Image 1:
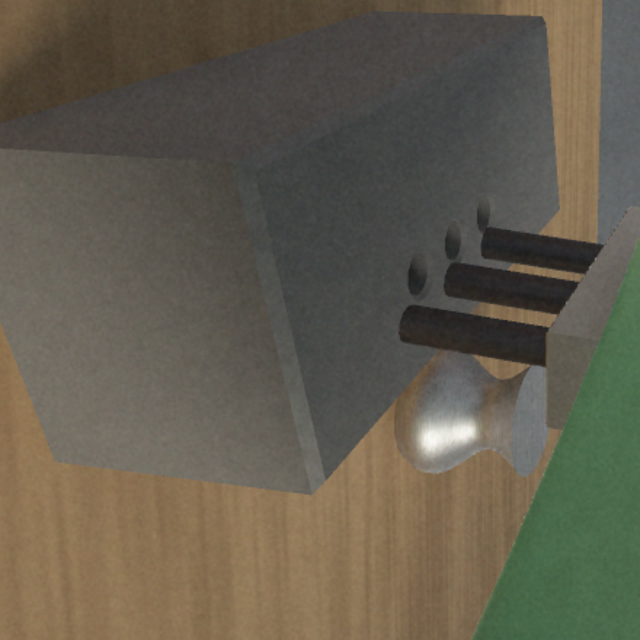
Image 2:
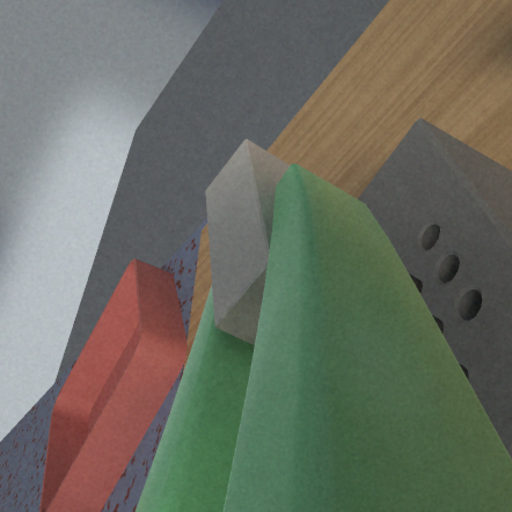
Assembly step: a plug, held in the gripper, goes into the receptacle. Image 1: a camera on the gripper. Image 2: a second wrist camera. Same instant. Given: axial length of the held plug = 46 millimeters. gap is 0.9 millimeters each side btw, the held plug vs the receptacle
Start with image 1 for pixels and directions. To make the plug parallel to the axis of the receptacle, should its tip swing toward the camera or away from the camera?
away

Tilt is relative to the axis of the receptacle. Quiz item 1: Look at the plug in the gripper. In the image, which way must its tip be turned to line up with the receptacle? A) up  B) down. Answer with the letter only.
B

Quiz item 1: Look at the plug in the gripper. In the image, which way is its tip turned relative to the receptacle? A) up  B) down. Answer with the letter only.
A

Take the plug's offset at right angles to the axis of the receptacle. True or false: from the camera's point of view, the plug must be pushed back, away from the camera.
True
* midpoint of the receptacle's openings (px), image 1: (456,241)
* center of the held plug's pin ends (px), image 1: (451,279)
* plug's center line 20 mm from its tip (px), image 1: (593,302)
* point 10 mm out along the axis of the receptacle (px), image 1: (515,245)
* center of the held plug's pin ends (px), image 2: (434,330)
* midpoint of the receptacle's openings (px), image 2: (446,267)
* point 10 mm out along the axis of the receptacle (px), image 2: (410,250)
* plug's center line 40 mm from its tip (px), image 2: (261,235)
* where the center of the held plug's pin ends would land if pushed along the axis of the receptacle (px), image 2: (470,346)
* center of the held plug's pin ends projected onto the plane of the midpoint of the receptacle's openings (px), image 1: (389,274)
